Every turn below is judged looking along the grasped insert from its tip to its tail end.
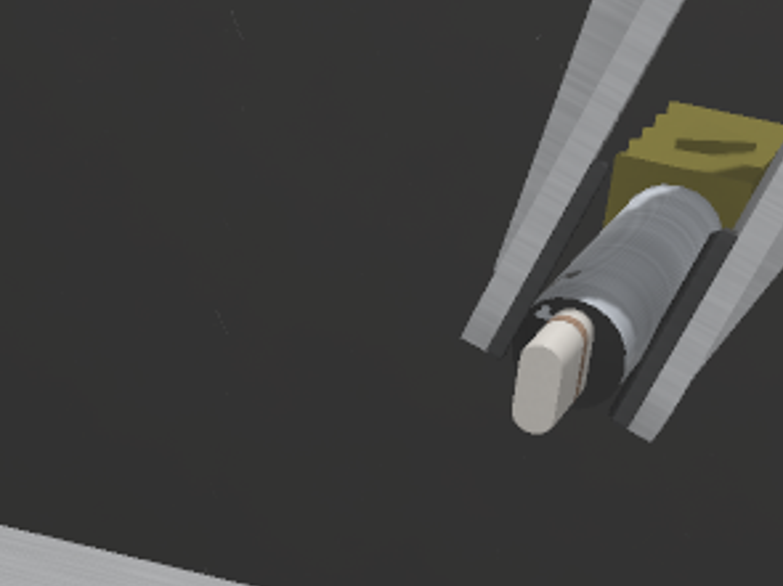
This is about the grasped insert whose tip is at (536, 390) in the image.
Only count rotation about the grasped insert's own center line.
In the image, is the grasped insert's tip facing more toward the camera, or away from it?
Toward
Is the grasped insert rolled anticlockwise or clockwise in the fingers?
Anticlockwise
